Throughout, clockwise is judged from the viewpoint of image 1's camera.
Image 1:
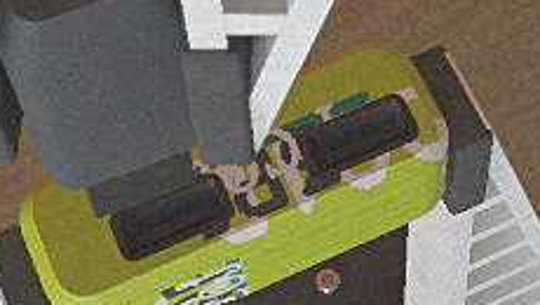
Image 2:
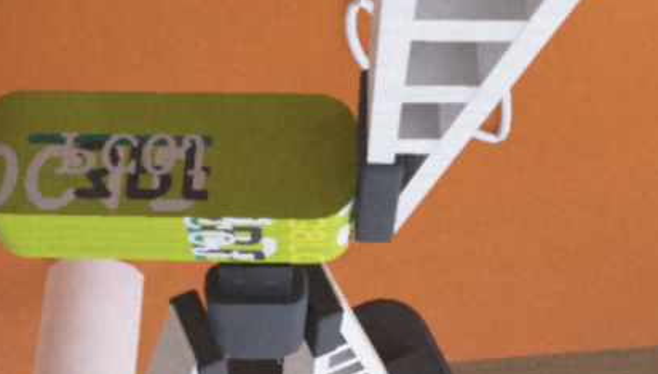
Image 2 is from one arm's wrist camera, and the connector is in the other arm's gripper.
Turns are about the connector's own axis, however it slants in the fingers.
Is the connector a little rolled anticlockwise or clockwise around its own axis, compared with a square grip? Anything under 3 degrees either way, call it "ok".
anticlockwise
